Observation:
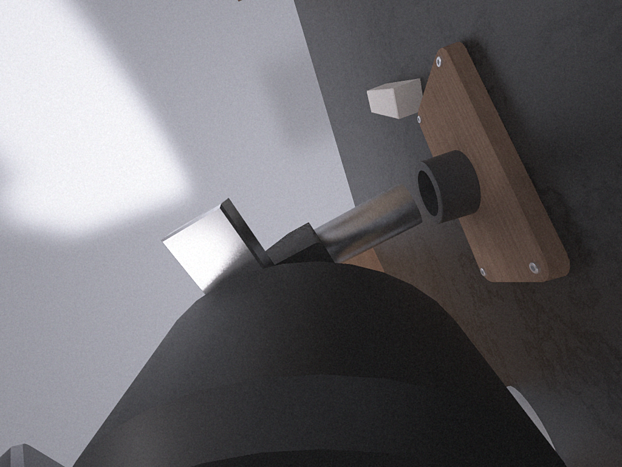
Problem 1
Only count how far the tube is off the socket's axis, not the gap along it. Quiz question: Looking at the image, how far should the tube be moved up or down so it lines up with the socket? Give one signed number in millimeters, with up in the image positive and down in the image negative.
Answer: +1.8 mm
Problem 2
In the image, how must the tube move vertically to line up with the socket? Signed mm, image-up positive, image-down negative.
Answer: +1.8 mm
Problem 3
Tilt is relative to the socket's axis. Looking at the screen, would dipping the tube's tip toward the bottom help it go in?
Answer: Yes
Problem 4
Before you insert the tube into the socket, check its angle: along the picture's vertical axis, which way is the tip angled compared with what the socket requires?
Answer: Up
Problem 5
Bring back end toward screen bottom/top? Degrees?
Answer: Toward screen top, 10°
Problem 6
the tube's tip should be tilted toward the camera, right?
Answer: no
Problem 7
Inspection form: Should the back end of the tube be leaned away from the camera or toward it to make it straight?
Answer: The back end should be leaned 3° toward the camera.
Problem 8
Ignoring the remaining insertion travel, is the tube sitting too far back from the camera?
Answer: No.
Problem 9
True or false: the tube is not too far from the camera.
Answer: True
